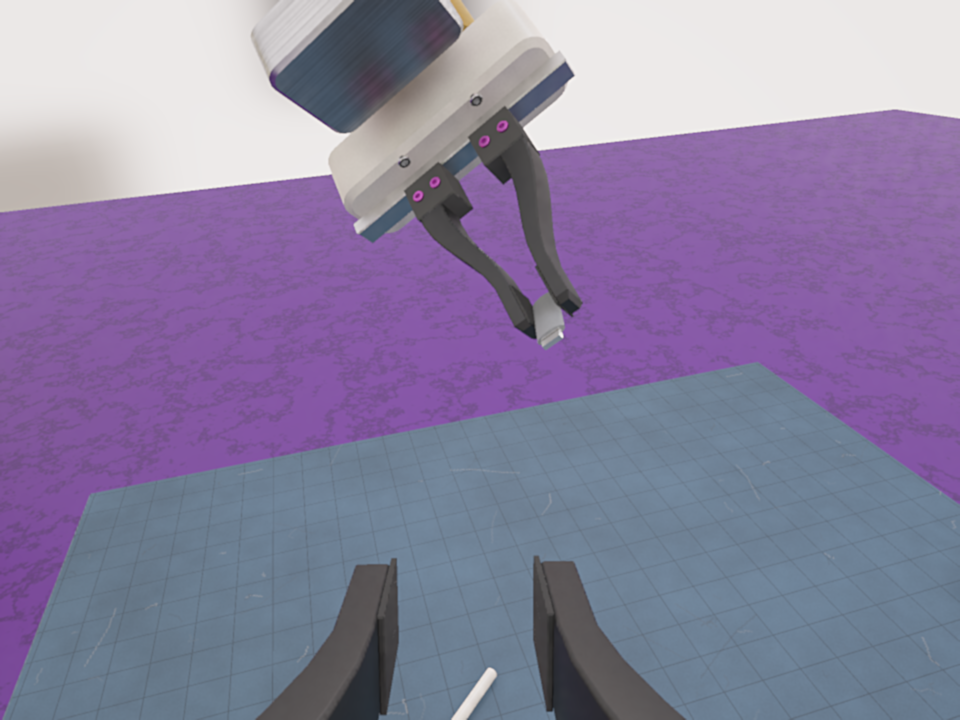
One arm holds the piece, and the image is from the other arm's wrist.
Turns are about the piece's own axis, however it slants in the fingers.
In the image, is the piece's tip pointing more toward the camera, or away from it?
Toward
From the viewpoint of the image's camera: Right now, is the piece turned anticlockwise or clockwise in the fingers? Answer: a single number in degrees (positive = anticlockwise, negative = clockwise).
0.0
